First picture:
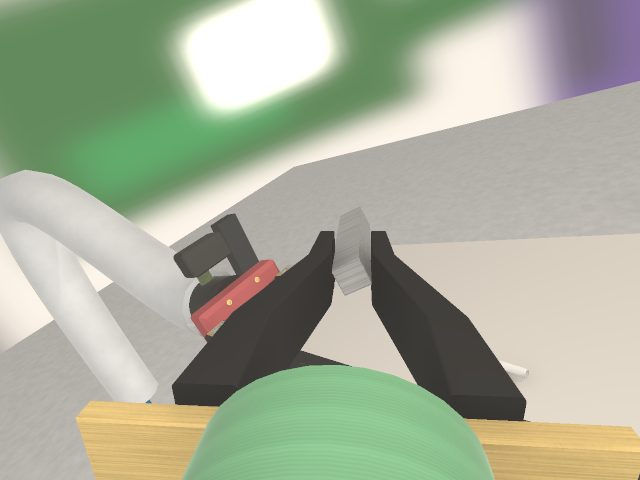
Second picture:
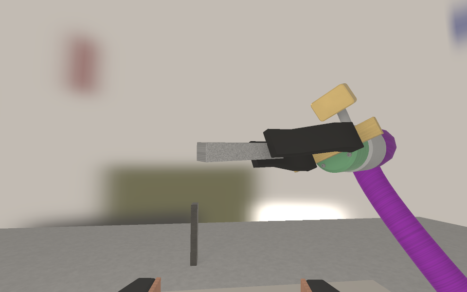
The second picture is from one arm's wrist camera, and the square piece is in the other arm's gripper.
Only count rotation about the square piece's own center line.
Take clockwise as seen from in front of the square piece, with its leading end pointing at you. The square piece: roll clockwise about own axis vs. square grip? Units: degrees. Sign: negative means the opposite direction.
26
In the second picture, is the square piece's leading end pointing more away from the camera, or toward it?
toward
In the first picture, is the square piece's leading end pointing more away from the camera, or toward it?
away
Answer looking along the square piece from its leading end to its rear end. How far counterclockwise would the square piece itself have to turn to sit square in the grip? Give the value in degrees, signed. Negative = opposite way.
26
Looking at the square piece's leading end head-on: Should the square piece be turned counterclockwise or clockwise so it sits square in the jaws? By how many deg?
26° counterclockwise
